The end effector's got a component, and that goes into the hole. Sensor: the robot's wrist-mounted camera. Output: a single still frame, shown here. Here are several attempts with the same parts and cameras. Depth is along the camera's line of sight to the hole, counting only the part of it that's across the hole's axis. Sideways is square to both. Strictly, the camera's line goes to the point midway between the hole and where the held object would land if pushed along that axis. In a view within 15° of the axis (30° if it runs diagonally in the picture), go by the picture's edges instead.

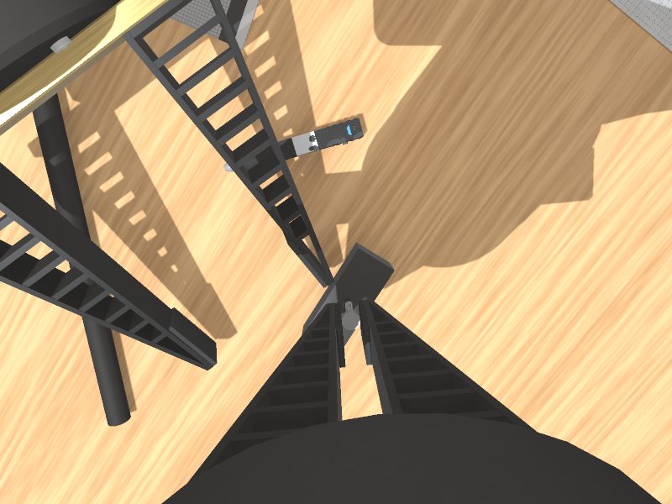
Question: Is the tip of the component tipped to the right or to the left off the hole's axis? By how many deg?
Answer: 0°

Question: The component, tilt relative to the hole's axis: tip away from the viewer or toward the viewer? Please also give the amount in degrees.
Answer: 0°

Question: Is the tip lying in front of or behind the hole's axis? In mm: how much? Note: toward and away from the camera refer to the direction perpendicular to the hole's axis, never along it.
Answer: 0.0 mm
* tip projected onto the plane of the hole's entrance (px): (348, 304)

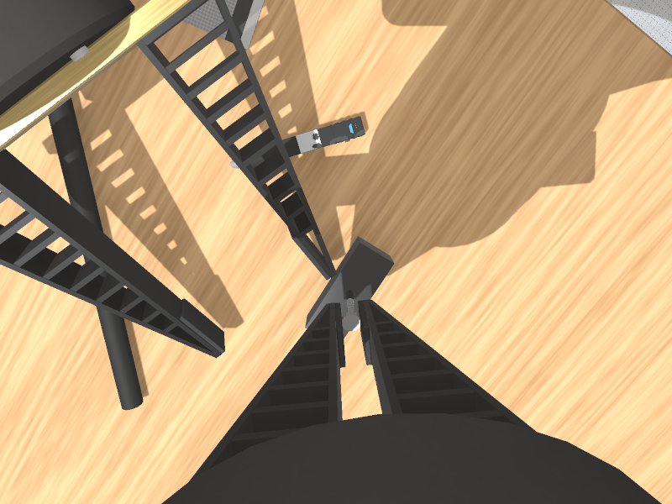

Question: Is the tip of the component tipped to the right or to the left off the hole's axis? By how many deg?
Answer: 2° right

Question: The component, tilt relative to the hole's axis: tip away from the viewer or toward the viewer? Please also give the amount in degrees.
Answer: 4° toward

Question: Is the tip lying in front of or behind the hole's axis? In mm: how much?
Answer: 0.5 mm in front
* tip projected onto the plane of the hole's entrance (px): (349, 294)

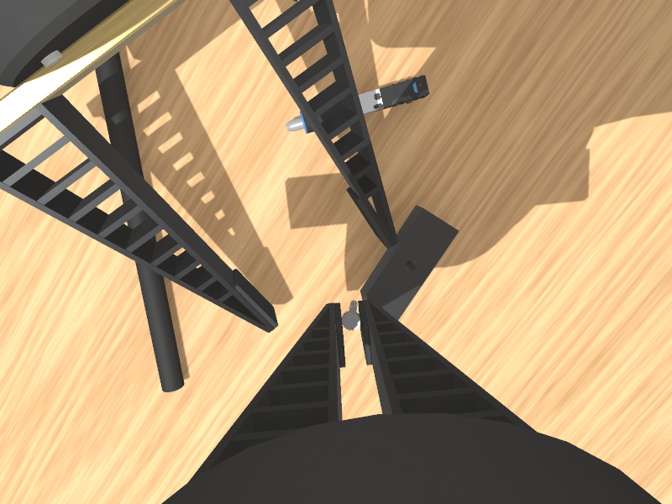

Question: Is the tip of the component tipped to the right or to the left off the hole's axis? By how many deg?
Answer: 7° right

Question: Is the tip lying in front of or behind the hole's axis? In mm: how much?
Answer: 4.6 mm behind
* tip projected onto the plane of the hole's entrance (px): (353, 302)

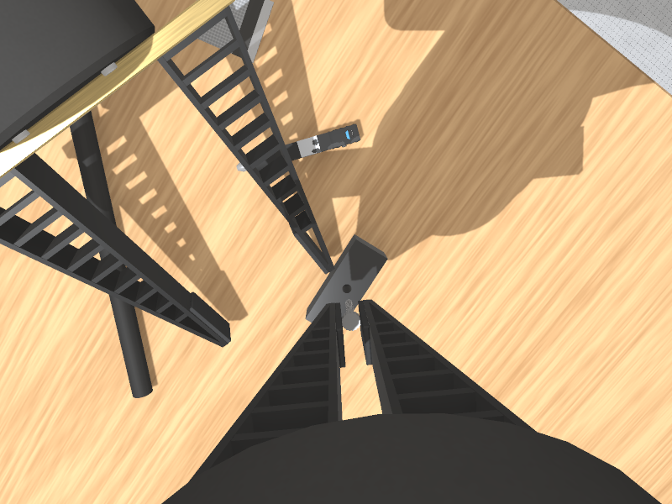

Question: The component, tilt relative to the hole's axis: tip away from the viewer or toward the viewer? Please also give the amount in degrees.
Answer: 3° toward

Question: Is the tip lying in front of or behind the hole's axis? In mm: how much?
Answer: 1.1 mm in front
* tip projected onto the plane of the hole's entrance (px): (346, 286)

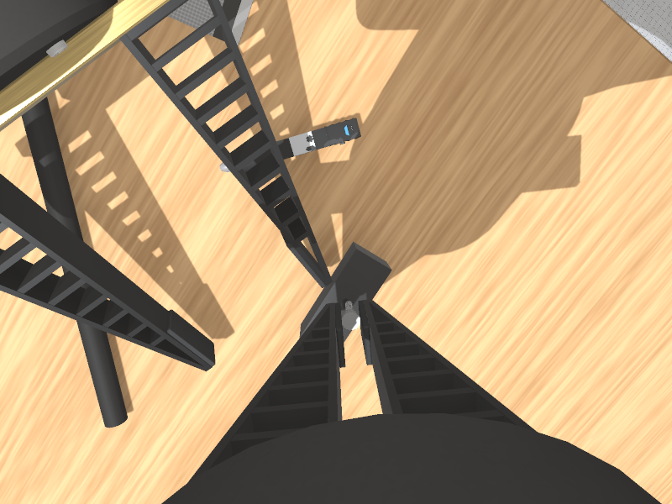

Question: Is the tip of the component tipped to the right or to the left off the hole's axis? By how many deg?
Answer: 2° right

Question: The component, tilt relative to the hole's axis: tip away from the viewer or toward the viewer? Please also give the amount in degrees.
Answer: 2° away

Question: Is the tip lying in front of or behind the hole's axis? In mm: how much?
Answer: 0.1 mm in front
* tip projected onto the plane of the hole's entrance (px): (348, 302)

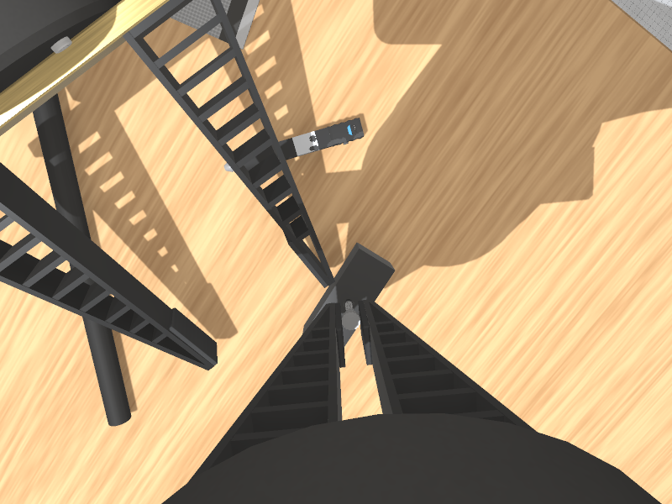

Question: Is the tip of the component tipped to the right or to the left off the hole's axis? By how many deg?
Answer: 0°

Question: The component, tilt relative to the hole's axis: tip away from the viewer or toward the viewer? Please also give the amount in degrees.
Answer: 0°

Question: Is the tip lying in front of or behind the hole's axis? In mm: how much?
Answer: 0.0 mm
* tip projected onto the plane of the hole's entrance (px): (348, 304)

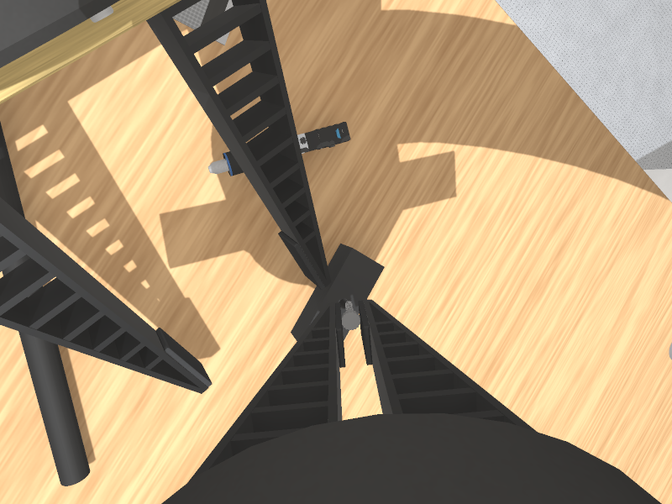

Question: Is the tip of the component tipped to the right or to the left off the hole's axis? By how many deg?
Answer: 19° right

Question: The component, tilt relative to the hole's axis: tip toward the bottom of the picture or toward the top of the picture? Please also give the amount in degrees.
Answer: 2° up

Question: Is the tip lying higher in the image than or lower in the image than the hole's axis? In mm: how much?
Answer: 0.5 mm higher
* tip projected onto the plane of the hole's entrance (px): (346, 302)

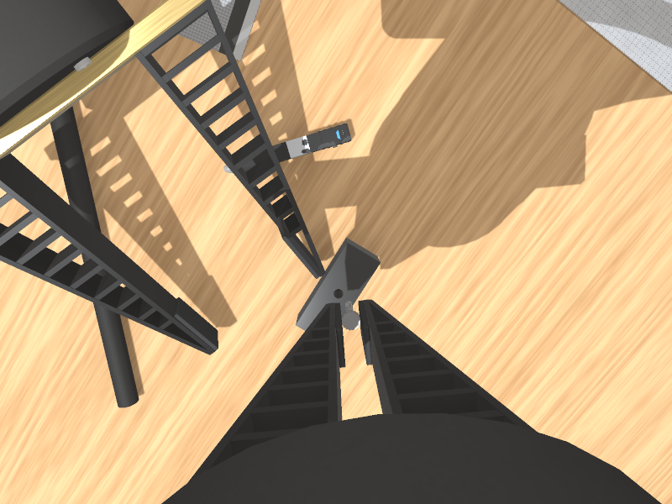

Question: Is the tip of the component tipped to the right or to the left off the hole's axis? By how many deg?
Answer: 0°

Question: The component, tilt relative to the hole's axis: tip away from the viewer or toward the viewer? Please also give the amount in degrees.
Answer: 0°

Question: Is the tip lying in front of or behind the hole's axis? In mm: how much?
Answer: 0.0 mm
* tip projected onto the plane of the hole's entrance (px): (347, 292)
